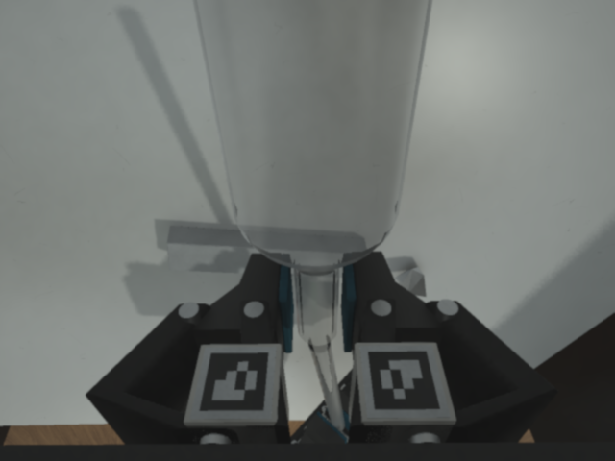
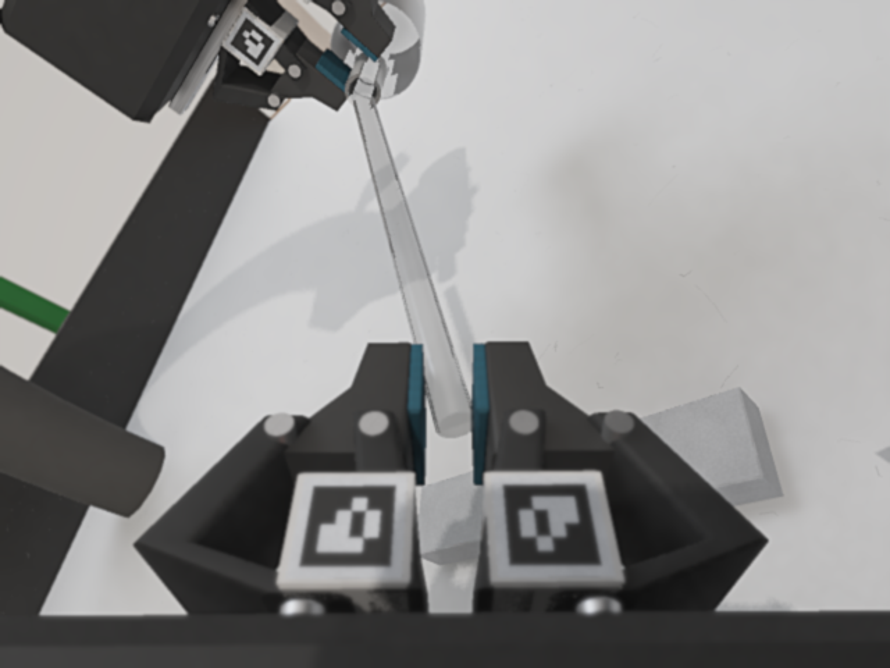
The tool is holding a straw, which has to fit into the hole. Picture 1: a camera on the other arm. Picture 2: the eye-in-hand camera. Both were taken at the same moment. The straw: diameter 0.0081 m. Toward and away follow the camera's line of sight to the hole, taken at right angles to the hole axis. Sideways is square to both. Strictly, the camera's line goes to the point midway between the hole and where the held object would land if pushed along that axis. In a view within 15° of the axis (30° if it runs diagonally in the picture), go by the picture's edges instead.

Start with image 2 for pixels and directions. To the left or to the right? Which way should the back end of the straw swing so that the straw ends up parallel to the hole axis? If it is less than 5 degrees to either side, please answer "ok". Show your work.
Leading end at (364, 103)
50 mm back along its center line: (383, 171)
If it were straight, that would be at (346, 161)
The difference has a component of 38.6 px to the right
At about 3.42 px/mm, that's 38.6 / 3.42 = 11.3 mm
Its back end leans asin(11.3 / 50) = 13° that way, so its leading end points to the left
Final answer: Left
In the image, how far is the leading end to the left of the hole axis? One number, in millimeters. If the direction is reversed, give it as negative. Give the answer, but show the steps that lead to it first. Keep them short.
Leading end at (364, 103), hole at (363, 92)
Gap along the axis ≈ 11.1 mm
Pushed straight in, it lands at (367, 93)
Its miss has a component of 4.6 px to the right
Scale that way ≈ 2.75 px/mm
Offset = 4.6 / 2.75 = 1.7 mm
Final answer: -1.7
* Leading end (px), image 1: (319, 342)
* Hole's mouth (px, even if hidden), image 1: (317, 328)
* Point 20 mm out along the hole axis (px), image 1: (318, 359)
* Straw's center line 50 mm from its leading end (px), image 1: (328, 382)
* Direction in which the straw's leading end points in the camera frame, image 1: [-0.11, -0.58, -0.81]
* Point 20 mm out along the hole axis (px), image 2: (357, 110)
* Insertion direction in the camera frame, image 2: [0.00, -0.64, 0.77]
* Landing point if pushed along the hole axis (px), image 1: (319, 324)
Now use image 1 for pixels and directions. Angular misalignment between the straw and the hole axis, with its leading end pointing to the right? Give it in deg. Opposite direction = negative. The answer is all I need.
-5
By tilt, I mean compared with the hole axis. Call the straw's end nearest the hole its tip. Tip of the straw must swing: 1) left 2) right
2
